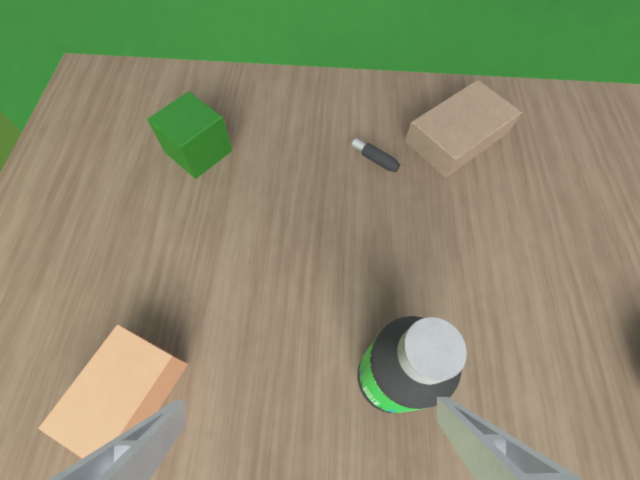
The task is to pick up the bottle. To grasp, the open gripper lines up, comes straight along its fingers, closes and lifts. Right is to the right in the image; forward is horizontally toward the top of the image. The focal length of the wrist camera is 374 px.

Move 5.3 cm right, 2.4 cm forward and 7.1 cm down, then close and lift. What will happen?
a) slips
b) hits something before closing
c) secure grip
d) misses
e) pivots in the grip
c

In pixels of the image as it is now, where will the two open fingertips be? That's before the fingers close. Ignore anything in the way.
[342, 364] and [492, 362]

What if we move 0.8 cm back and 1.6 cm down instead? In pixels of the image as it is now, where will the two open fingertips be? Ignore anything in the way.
[196, 442] and [425, 439]

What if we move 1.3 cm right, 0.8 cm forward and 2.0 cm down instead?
[241, 389] and [452, 386]

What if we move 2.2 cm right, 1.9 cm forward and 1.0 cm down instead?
[265, 353] and [482, 351]

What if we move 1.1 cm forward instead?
[191, 374] and [432, 371]
